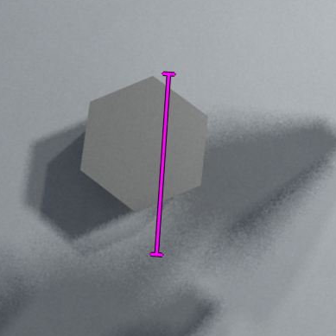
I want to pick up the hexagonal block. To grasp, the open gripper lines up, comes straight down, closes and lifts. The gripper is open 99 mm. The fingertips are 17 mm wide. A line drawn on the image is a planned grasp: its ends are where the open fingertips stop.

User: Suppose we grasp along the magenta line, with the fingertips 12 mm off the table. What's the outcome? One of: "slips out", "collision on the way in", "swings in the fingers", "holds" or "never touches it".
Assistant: holds
